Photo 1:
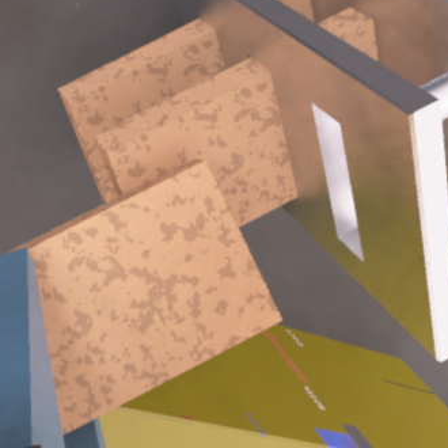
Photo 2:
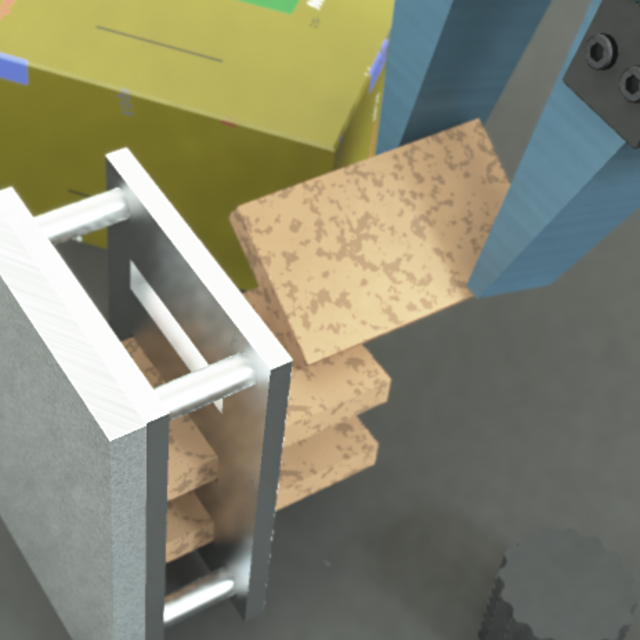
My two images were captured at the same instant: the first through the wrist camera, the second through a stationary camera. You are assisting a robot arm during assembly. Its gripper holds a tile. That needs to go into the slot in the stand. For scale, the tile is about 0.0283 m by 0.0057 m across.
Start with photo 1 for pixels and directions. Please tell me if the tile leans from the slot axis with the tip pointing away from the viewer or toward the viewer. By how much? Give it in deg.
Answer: away, 1 degree
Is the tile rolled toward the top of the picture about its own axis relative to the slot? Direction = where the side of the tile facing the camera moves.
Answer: yes
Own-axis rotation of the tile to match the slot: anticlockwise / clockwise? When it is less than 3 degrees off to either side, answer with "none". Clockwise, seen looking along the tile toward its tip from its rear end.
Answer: clockwise
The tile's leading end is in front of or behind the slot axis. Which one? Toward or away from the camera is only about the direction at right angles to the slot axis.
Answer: behind
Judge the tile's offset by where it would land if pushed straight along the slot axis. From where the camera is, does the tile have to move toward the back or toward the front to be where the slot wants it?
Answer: front
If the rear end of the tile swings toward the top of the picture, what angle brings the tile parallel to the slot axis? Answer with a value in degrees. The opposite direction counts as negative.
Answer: 0
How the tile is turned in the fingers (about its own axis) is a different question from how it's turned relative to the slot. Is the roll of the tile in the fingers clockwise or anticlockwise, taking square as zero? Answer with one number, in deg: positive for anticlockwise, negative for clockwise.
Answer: 31
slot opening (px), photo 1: [338, 185]
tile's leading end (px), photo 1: [238, 237]
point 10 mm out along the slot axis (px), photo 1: [282, 214]
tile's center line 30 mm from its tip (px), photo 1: [72, 322]
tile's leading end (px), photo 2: [267, 289]
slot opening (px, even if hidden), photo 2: [197, 325]
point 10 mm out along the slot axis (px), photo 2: [252, 303]
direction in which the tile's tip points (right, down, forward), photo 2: [-0.85, 0.34, -0.40]
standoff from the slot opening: 16.1 mm
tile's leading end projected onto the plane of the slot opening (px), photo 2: [181, 324]
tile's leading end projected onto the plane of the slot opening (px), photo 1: [325, 192]
